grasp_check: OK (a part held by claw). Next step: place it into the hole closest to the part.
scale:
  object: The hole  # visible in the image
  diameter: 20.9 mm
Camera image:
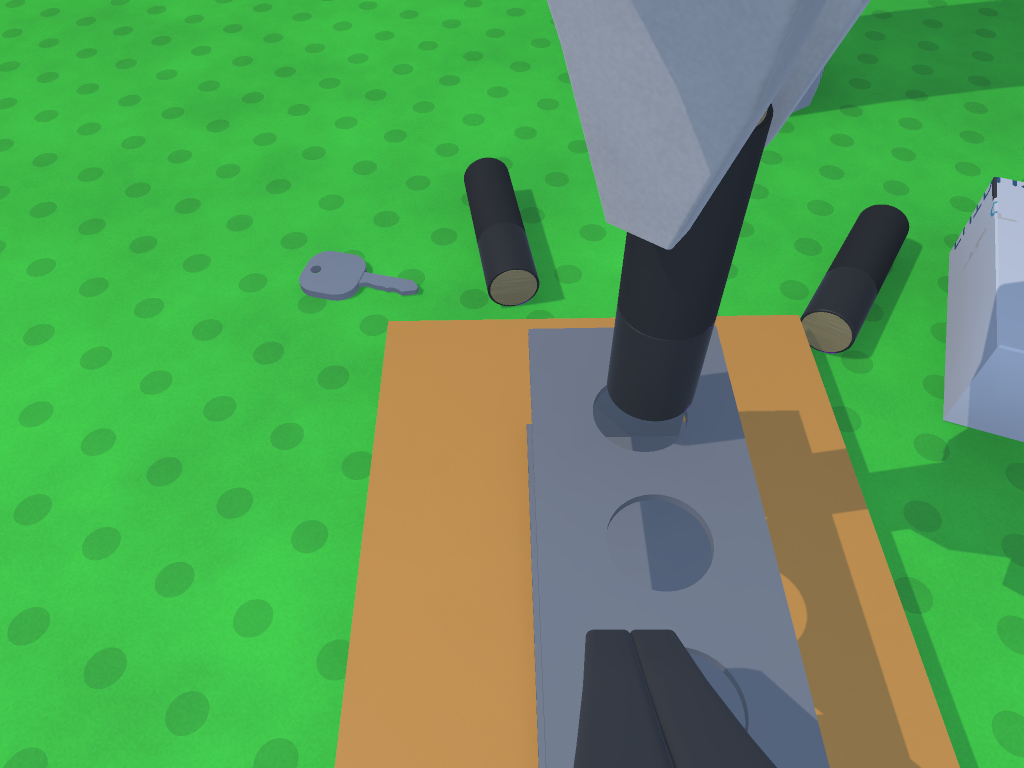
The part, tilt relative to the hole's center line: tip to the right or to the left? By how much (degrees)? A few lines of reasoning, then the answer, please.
Tip at [650, 387]
30 mm back along its center line: [671, 282]
If it were straight, that would be at [673, 282]
The difference has a component of 1.5 px to the left
At about 5.66 px/mm, that's 1.5 / 5.66 = 0.3 mm
Its back end leans asin(0.3 / 30) = 1° that way, so its tip points to the right
So: 1° right

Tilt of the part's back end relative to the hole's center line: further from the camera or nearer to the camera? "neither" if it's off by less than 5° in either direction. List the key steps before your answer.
If it were straight, the part would be seen about 40° from end-on
It's seen about 40° from end-on
Its back end leans 40 - 40 = 0°
So: neither

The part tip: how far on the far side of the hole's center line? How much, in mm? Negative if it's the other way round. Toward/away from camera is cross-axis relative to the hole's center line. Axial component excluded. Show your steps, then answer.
Tip at [650, 387], hole at [640, 412]
Gap along the axis ≈ 9.9 mm
Pushed straight in, it lands at [644, 415]
Its miss has a component of 2.0 px nearer to the camera
Scale that way ≈ 3.58 px/mm
Offset = 2.0 / 3.58 = 0.6 mm
So: -0.6
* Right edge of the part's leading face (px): [694, 396]
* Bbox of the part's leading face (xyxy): [606, 355, 694, 422]
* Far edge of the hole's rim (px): [647, 377]
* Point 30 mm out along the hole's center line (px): [659, 318]
